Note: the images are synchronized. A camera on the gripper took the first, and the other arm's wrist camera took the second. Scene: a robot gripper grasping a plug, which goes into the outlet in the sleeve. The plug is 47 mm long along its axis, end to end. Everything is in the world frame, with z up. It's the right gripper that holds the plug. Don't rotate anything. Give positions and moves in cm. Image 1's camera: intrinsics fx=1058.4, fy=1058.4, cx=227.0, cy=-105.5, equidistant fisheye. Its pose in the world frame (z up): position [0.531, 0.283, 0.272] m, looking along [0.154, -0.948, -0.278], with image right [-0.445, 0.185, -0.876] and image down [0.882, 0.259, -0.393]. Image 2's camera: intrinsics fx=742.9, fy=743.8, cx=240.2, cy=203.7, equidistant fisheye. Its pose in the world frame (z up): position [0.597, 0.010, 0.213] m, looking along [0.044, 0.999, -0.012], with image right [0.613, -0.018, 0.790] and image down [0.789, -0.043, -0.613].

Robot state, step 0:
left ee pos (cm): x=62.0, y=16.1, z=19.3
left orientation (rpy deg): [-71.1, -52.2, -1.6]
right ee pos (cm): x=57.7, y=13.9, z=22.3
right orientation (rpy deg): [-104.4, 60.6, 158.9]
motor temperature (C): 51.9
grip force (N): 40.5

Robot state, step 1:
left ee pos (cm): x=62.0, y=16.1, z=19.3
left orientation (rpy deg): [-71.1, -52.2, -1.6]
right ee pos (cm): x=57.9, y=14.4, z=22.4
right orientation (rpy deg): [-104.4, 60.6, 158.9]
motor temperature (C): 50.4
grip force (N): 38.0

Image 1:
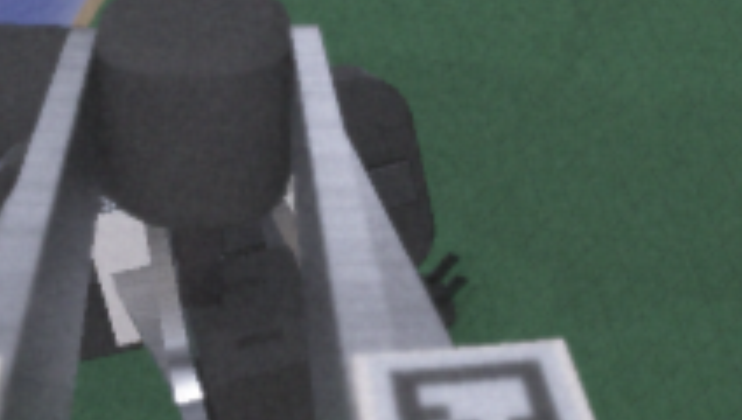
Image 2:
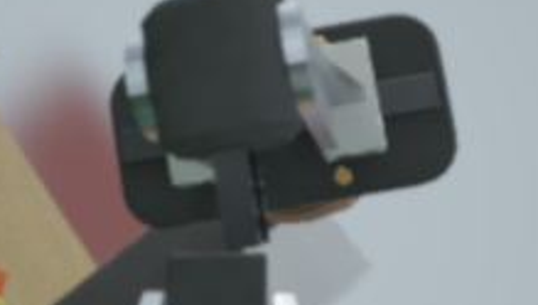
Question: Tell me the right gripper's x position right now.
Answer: 57.9 cm

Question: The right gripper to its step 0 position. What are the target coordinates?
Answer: x=57.7, y=13.9, z=22.3
